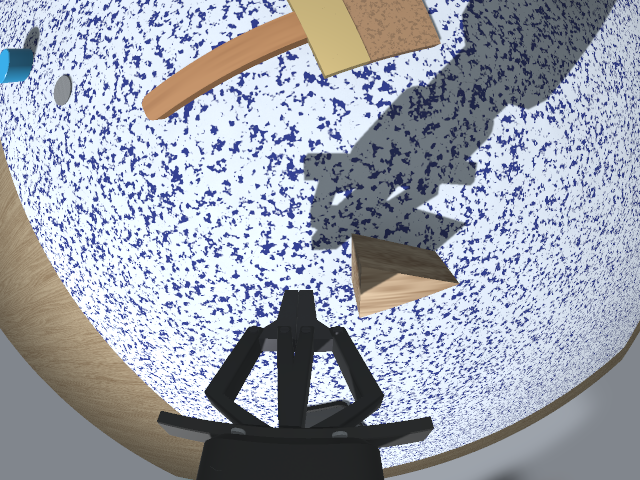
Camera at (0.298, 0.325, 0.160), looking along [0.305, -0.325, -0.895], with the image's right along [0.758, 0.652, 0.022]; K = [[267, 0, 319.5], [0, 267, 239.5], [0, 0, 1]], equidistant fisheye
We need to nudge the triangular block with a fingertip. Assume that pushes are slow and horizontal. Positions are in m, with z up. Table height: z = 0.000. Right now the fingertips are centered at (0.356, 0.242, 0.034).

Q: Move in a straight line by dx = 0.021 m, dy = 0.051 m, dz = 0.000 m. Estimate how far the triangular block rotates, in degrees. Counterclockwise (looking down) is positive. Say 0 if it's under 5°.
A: -33

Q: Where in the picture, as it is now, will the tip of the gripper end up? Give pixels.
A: (385, 259)

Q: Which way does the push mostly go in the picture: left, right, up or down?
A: right

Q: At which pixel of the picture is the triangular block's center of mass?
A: (387, 271)

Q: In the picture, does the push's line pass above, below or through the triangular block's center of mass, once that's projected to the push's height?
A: Above it

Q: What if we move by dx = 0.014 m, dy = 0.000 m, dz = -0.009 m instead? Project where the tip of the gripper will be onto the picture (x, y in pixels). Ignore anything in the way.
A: (317, 298)

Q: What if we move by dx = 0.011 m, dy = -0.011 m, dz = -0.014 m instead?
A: (303, 302)

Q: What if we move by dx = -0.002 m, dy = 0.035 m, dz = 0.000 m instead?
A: (336, 256)

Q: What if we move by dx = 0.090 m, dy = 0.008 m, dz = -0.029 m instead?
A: (393, 321)

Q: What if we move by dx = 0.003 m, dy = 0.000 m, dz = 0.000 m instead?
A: (302, 298)

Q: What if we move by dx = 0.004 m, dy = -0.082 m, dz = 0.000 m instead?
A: (237, 359)

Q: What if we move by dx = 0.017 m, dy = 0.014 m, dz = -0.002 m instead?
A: (336, 294)
